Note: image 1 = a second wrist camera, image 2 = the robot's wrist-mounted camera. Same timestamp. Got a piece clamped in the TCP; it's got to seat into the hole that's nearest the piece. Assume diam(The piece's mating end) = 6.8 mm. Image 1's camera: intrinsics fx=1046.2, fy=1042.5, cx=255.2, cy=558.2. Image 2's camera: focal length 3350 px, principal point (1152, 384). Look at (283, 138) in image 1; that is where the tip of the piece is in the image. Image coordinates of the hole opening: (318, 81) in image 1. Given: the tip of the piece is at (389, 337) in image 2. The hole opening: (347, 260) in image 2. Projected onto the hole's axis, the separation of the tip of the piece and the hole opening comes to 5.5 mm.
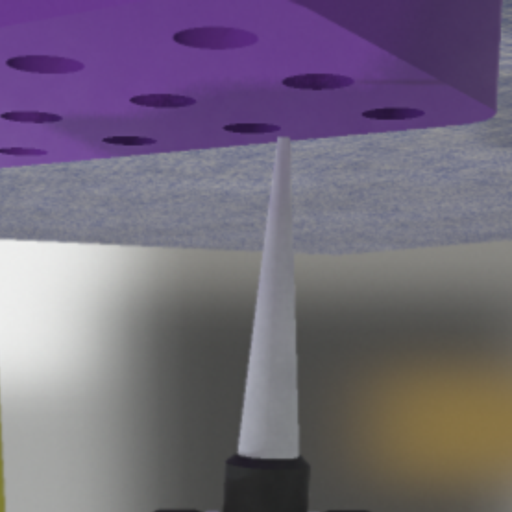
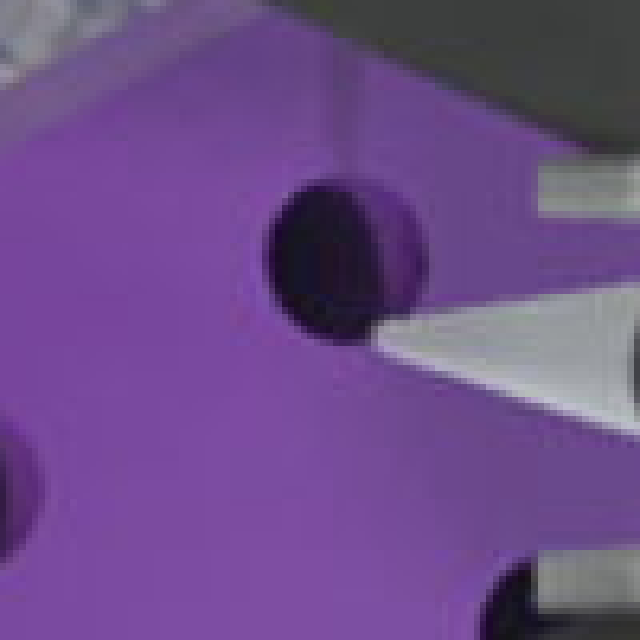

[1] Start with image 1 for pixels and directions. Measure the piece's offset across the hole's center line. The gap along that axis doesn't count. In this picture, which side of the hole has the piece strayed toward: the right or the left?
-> It has strayed toward the left.

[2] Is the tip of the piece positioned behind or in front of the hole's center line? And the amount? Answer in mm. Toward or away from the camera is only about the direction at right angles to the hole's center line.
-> 0.3 mm in front
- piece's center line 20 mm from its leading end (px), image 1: (274, 334)
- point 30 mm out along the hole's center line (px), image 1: (313, 376)
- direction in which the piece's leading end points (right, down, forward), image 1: [0.05, -0.97, -0.22]
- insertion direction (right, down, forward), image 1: [0.00, -0.98, -0.22]
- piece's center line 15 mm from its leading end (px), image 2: (531, 349)
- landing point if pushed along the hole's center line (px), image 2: (343, 338)
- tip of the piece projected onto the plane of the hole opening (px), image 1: (284, 81)
